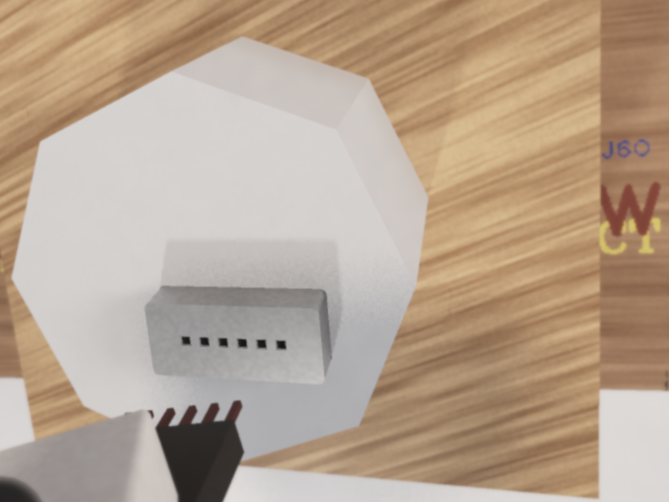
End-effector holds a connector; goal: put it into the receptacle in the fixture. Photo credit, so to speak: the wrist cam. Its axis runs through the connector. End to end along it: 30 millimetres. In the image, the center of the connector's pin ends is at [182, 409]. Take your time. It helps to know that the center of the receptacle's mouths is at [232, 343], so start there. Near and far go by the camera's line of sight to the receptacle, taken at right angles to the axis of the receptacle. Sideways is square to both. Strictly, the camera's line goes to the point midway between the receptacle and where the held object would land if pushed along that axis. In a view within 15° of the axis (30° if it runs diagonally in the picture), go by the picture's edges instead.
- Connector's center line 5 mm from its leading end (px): [165, 437]
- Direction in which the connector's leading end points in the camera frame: [0.29, -0.26, 0.92]
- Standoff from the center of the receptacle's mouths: 19.0 mm
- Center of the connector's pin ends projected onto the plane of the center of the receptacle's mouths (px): [231, 326]

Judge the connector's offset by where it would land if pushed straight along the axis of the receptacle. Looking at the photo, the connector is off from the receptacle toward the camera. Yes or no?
Yes

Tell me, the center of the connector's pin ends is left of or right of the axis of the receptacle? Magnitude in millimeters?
Left, 1.2 mm

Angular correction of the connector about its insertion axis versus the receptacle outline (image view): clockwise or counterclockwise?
clockwise
